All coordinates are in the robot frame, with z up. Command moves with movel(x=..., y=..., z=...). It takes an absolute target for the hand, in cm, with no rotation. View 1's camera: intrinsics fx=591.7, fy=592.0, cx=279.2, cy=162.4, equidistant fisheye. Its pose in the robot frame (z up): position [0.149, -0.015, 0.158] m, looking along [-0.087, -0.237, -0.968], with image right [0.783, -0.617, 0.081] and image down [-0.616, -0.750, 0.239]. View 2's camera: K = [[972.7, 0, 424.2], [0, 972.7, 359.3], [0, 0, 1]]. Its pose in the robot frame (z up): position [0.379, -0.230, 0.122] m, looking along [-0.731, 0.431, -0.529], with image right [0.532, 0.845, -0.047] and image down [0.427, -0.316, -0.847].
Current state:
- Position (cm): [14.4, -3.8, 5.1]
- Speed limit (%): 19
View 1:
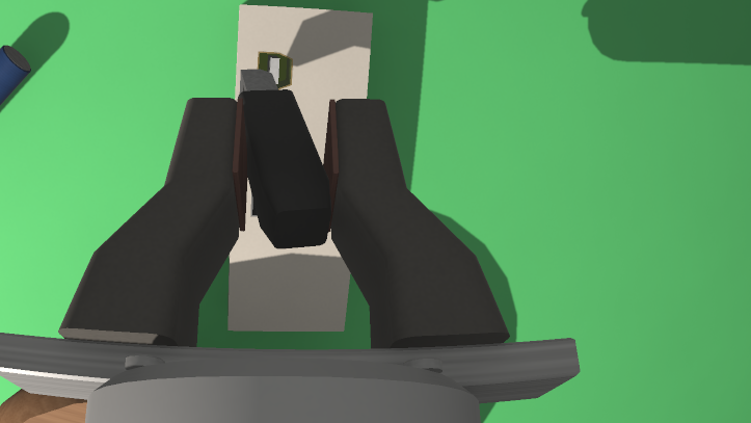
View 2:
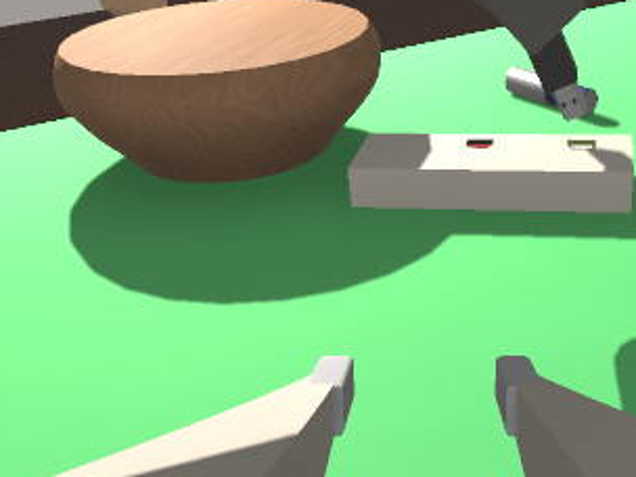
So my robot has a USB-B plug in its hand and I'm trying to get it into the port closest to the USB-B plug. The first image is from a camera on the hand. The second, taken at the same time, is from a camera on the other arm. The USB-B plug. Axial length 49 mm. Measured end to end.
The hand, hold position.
movel(x=14.4, y=-3.8, z=5.1)

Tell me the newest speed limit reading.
19%
